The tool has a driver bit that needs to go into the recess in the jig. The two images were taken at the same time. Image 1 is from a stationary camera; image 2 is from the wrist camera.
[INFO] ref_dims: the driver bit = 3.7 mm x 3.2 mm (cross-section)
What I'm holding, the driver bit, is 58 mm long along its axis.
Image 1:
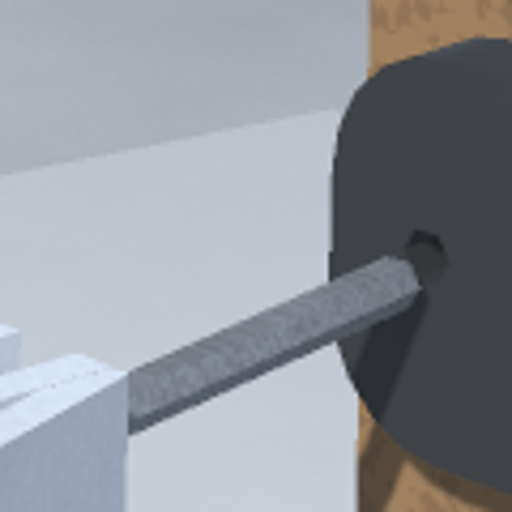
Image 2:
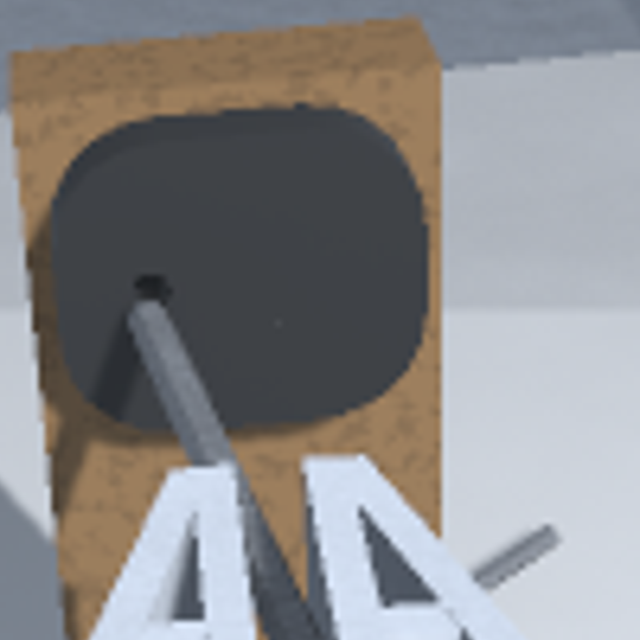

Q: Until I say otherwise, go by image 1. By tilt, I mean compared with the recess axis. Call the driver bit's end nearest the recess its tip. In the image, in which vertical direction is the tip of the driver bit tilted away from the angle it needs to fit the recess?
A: Up

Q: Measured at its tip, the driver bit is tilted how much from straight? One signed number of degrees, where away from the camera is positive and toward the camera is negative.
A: +7°

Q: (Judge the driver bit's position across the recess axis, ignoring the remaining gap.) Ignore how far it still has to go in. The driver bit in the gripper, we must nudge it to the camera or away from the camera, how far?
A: To the camera, 1.1 mm.

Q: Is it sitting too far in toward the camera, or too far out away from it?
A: Too far out away from it

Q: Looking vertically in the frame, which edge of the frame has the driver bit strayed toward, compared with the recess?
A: The bottom edge

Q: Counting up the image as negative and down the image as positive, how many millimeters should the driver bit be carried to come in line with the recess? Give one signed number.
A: -0.9 mm

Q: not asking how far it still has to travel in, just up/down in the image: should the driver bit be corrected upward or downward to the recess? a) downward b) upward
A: b
